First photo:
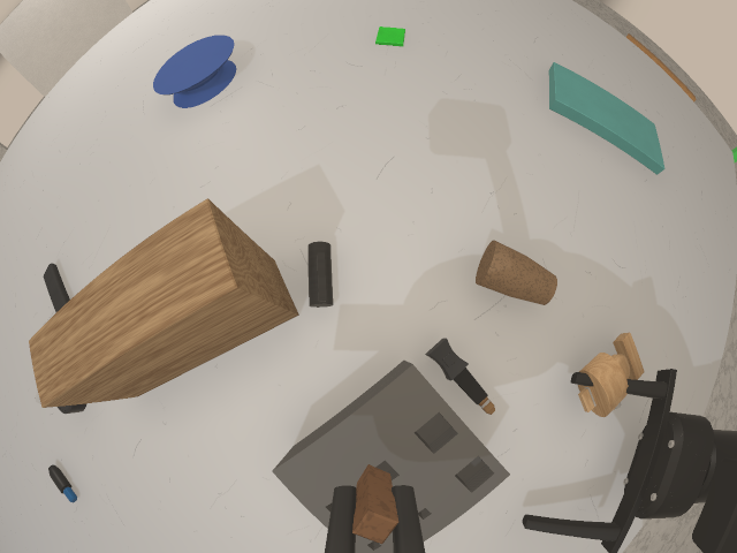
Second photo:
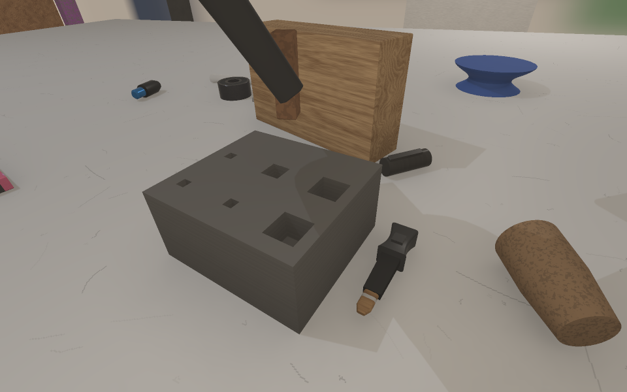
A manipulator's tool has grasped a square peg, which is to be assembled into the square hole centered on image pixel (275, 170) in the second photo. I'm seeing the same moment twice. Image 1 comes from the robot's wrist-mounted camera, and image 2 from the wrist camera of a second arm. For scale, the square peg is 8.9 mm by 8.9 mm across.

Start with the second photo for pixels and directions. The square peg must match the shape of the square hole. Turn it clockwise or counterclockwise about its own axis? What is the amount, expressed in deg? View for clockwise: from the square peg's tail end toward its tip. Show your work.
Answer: Across its tip, its midline runs from (280, 115) to (297, 116)
Matched to the square hole, that would run from (282, 114) to (295, 117)
So it's rolled about 22° counterclockwise
=> Clockwise, 22°

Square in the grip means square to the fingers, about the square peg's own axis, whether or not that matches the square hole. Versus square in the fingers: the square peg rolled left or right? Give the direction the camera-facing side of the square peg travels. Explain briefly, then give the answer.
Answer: Across its tip, its midline runs from (280, 115) to (297, 116)
Square in the fingers, that would run from (280, 117) to (297, 115)
So it's rolled about 28° left
=> Left

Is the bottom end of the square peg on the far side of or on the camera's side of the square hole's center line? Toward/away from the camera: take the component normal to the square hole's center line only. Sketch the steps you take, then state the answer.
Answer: The second photo: tip at (289, 116), square hole at (275, 170)
The first photo: tip at (373, 477), square hole at (383, 474)
Let g be the gap along the axis, d the offset away from the second photo's camera, and s the offset to the right in the second photo
s ≈ 8.7 mm
In the second photo it looks 24.0 mm out along the axis: 0.86 g + 0.51 d - 0.02 s = 24.0
In the first photo it looks -3.7 mm across the axis (right is positive): -0.97 d + 0.25 s = -3.7
Solving: g = 24.5 mm, d = 6.1 mm
=> Far side
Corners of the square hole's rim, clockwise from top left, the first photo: (367, 473), (385, 460), (399, 475), (381, 487)
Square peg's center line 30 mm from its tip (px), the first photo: (375, 520)
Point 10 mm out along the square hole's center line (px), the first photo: (384, 483)
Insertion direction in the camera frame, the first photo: [0.02, 0.22, 0.97]
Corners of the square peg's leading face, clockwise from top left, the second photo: (282, 112), (299, 113), (295, 120), (278, 119)
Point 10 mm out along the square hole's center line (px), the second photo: (273, 152)
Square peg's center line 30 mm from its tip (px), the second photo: (283, 44)
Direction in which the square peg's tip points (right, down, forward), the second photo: [0.02, 0.80, 0.59]
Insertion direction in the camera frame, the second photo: [0.02, 0.81, 0.58]
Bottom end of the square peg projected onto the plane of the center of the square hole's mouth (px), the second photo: (292, 162)
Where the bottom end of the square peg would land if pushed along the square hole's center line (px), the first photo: (373, 455)
